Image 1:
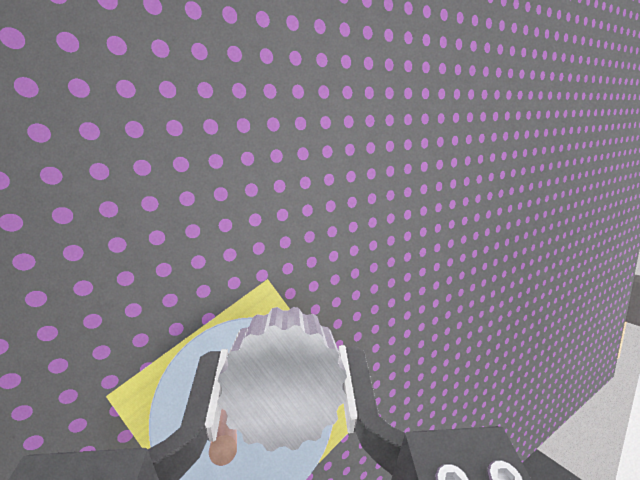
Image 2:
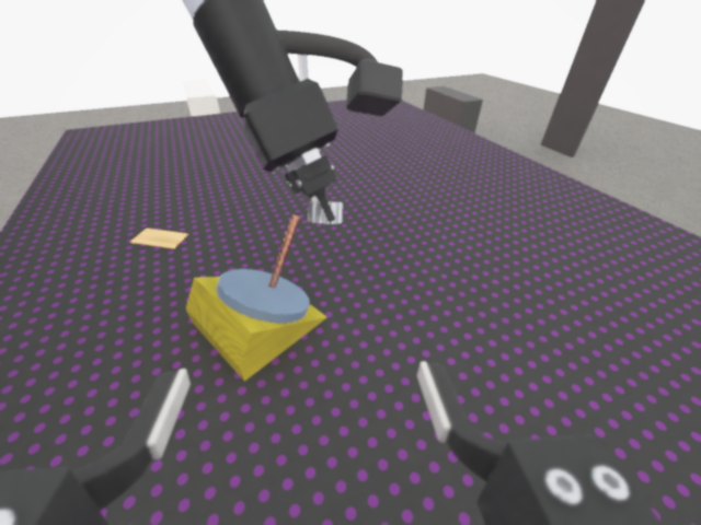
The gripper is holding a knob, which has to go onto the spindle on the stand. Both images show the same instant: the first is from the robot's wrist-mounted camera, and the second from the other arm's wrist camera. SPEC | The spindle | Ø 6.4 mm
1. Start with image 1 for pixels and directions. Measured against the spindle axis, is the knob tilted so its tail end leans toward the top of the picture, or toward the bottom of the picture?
Down
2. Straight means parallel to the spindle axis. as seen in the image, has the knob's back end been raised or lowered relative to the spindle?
it's been lowered.
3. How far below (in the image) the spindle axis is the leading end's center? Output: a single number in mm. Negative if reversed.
-20
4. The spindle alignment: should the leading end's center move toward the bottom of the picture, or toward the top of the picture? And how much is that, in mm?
20 mm down
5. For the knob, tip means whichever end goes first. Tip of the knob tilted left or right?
Right
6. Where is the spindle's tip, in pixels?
[223, 450]
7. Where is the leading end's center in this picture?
[284, 359]
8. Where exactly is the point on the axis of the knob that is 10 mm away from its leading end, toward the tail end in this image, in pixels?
[284, 377]
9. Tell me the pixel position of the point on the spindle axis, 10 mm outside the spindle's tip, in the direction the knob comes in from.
[221, 466]
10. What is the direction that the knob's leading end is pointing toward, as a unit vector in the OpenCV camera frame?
[-0.11, -0.05, 0.99]
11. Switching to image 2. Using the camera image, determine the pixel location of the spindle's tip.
[296, 216]
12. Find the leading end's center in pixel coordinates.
[325, 221]
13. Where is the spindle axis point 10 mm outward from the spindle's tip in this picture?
[300, 204]
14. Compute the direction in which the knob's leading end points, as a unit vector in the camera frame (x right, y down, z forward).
[-0.05, 0.98, 0.21]
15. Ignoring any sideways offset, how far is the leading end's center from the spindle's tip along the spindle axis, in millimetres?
6 mm
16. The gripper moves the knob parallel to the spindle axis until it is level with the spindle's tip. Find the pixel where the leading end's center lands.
[322, 228]
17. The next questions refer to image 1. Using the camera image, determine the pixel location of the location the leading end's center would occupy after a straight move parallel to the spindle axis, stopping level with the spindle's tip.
[281, 357]
